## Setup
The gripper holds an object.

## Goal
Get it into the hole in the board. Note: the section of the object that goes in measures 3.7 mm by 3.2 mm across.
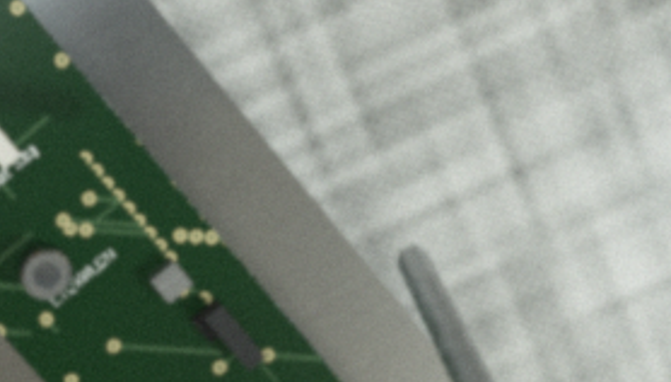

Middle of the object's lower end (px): [412, 258]
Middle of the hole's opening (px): [46, 275]
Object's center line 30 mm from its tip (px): [459, 354]
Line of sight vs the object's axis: 20.9°
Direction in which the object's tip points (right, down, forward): [0.10, -0.39, 0.92]
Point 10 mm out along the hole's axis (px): [52, 293]

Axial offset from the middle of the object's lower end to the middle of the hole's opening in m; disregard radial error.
Can't tell exactly when looking along the axis: roughly 0.027 to 0.054 m. A side view would help.
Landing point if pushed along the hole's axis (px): [332, 191]

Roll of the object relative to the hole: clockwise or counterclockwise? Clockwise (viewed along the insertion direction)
Clockwise

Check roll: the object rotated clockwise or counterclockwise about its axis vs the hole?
Clockwise

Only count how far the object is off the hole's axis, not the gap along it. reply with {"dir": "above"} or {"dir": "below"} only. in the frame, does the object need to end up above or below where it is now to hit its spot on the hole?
{"dir": "below"}

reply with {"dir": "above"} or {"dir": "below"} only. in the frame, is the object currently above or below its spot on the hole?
{"dir": "above"}

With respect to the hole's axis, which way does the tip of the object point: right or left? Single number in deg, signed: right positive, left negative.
5.8

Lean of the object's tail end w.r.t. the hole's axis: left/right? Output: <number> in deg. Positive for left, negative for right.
5.8

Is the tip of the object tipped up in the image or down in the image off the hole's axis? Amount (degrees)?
Up, 5.6°

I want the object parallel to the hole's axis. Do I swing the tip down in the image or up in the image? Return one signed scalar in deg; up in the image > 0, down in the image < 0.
-5.6
